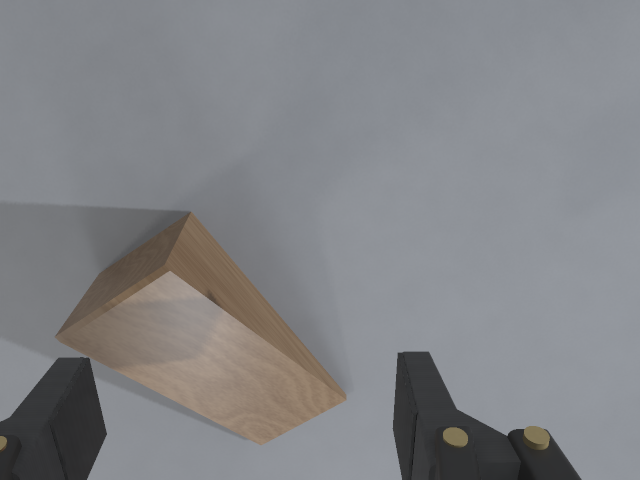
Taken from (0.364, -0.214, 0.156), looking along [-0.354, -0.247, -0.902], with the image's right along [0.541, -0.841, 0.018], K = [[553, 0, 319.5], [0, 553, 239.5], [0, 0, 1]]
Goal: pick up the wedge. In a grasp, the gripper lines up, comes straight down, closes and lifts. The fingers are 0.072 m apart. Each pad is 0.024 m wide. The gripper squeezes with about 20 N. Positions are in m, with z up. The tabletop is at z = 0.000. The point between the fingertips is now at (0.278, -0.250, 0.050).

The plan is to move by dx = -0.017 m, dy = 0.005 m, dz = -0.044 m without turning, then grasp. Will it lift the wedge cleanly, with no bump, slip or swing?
Yes.
